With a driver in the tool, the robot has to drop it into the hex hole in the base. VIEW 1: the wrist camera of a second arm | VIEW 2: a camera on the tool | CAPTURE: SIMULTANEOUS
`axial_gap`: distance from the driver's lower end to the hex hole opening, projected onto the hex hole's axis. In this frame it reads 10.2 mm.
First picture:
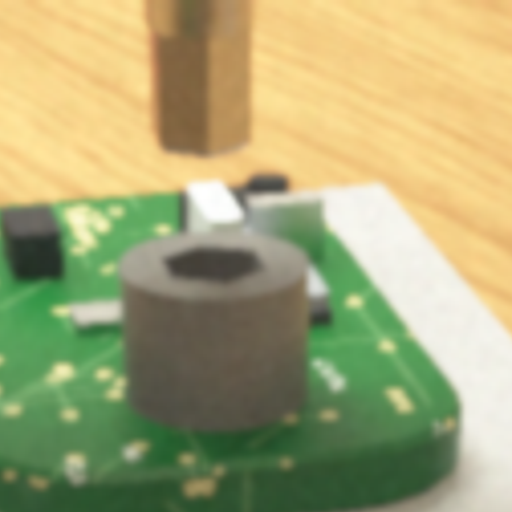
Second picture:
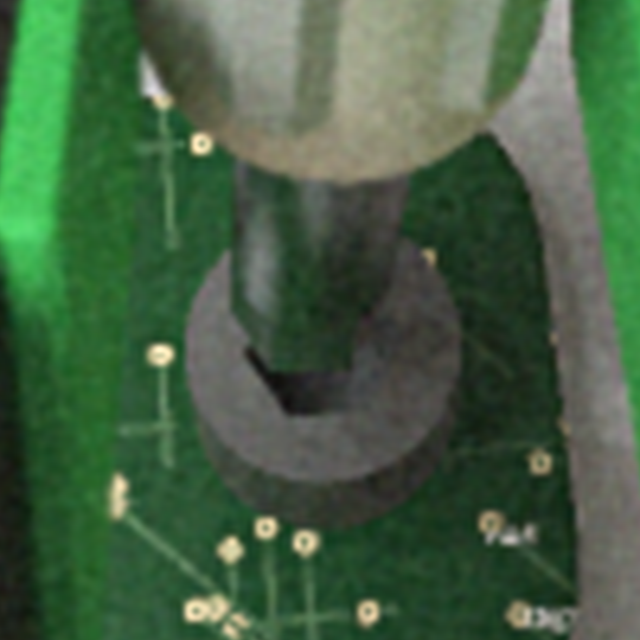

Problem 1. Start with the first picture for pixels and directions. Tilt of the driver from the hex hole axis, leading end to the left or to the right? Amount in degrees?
1 degree left

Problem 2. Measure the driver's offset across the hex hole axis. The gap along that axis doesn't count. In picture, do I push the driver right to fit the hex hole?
Yes

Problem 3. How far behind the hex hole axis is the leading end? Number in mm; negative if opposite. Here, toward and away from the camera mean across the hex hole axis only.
0.7

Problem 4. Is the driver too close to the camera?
No.

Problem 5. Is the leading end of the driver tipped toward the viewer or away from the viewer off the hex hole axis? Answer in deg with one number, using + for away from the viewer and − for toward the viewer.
2
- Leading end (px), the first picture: (200, 142)
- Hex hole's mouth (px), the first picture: (213, 263)
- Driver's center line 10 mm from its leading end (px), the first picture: (199, 21)
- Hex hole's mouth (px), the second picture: (323, 344)
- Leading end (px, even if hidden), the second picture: (308, 307)
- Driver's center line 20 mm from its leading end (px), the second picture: (319, 189)
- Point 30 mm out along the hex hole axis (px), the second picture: (317, 177)
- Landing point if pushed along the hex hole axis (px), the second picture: (310, 358)
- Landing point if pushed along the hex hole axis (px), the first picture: (203, 261)
